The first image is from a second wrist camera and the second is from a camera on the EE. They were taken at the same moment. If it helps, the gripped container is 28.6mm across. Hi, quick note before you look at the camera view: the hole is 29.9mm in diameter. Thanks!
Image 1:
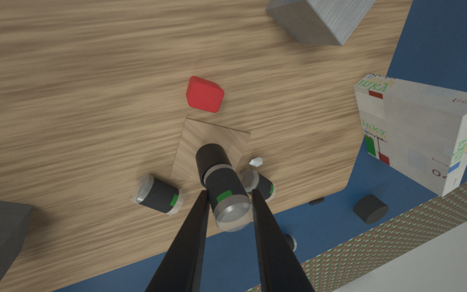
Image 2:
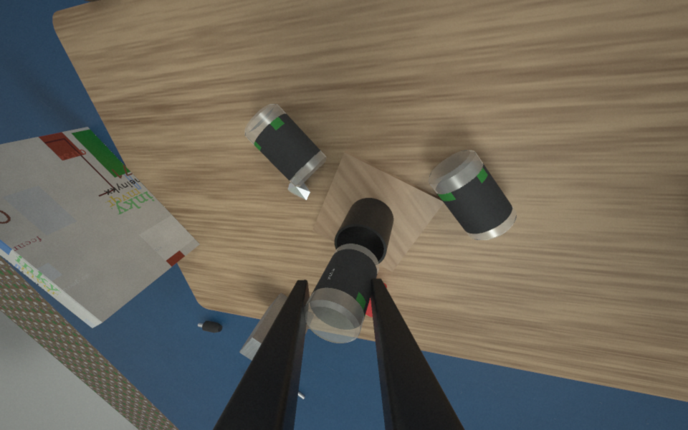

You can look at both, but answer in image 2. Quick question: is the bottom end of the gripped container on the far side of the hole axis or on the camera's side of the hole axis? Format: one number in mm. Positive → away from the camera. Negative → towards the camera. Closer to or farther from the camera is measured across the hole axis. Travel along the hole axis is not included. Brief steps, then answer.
Image 2: leading end at (356, 261), hole at (359, 246)
Image 1: leading end at (219, 175), hole at (217, 177)
Let g be the gap along the axis, d the offset away from image 2's camera, and s the offset to the right in image 2
s ≈ 1.2 mm
In image 2 it looks 8.8 mm out along the axis: 0.63 g + 0.77 d = 8.8
In image 1 it looks -0.6 mm out along the axis: 0.68 g - 0.66 d - 0.32 s = -0.6
Solving: g = 6.0 mm, d = 6.5 mm
Final answer: 6.5

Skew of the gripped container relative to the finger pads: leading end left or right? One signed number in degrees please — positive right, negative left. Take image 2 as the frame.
18

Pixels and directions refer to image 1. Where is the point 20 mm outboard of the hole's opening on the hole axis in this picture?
(222, 192)

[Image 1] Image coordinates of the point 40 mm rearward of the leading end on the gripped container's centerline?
(233, 211)

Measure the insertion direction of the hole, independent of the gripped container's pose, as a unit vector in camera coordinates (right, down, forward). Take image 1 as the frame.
[-0.29, -0.51, 0.81]

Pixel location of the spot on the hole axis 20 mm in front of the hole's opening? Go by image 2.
(351, 268)

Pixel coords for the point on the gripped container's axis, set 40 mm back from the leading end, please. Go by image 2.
(334, 313)

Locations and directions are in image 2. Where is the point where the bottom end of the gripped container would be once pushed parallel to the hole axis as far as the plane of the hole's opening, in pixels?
(358, 255)

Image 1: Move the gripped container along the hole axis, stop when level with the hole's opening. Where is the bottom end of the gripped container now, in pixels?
(217, 171)
